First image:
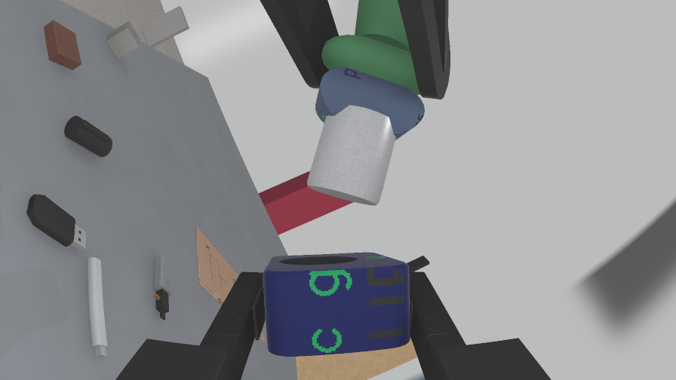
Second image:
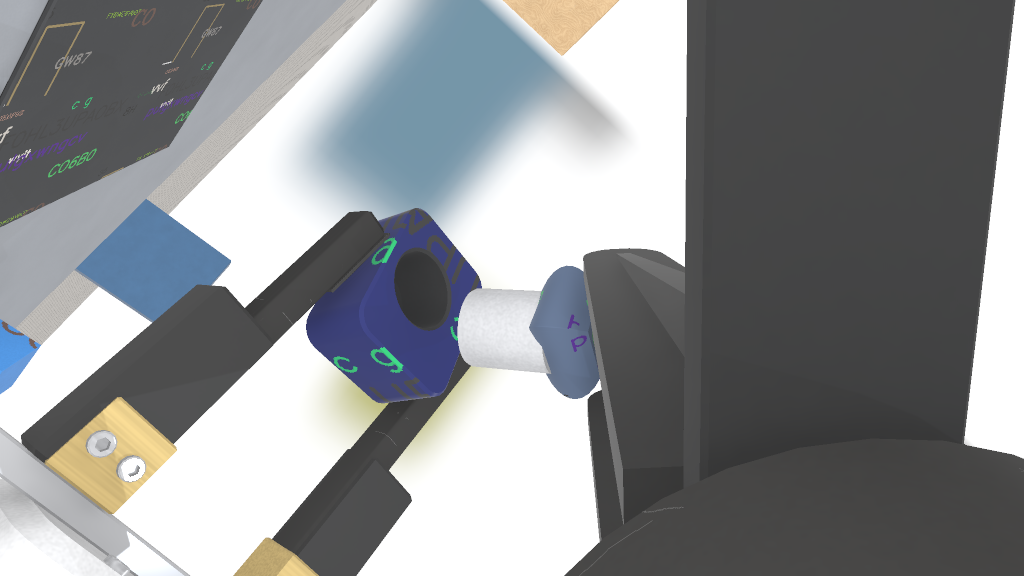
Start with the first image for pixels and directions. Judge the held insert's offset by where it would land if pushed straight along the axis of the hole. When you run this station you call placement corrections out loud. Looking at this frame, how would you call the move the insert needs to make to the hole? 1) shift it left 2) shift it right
1
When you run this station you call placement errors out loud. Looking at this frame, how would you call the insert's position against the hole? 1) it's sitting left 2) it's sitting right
2
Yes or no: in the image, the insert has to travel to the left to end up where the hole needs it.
Yes
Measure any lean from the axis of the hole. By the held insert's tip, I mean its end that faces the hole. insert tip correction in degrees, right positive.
18
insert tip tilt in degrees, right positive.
-18
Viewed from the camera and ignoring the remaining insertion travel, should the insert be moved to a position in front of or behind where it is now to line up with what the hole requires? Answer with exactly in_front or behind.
behind
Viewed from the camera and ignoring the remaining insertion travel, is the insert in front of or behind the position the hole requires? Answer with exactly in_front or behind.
in_front
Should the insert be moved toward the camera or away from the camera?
away from the camera
